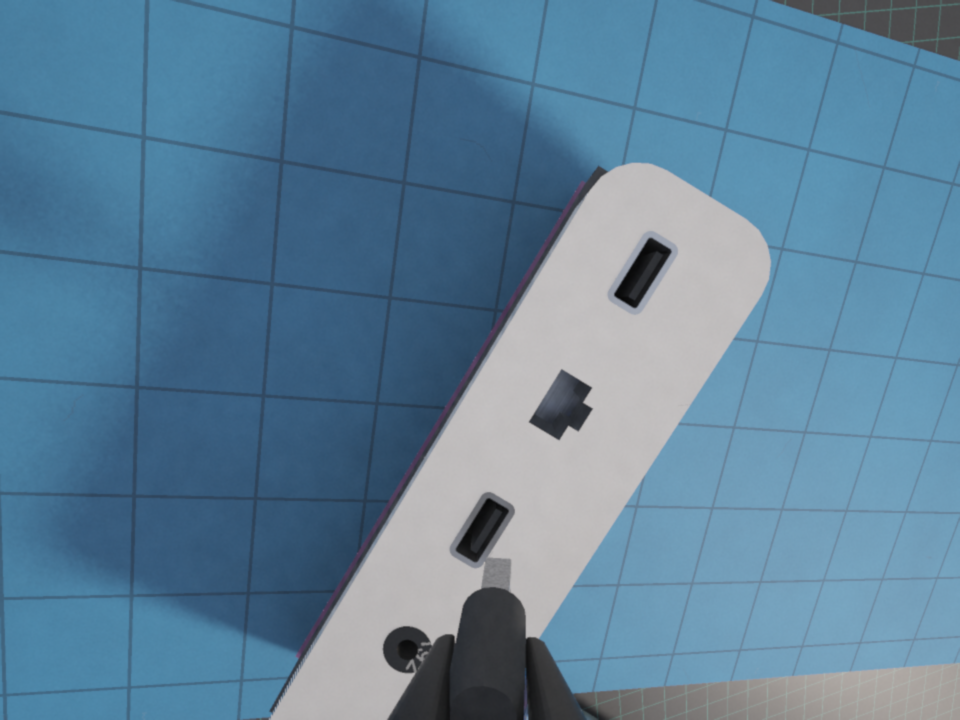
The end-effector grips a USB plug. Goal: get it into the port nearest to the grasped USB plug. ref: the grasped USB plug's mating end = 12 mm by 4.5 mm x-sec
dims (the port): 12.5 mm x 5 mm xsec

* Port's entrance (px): [482, 530]
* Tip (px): [497, 589]
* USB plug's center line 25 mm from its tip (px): [486, 696]
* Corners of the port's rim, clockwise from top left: [487, 496], [510, 510], [476, 563], [454, 550]
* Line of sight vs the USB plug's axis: 32 degrees
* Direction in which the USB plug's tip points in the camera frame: [0.09, -0.18, 0.98]
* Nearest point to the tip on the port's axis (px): [480, 556]
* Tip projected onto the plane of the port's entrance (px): [497, 559]
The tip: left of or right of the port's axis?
Right
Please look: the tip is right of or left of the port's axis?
Right
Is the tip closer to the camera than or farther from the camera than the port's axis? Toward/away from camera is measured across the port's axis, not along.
Farther
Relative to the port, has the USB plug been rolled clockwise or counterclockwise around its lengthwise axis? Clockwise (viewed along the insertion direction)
Counterclockwise
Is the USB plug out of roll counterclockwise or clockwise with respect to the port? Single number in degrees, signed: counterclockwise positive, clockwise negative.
30
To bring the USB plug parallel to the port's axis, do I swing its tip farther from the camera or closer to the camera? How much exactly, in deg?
Farther, 5 degrees
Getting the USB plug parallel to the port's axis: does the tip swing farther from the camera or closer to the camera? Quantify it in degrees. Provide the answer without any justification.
Farther, 5 degrees
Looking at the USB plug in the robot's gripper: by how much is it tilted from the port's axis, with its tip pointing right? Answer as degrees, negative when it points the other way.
3
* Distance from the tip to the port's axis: 6.6 mm
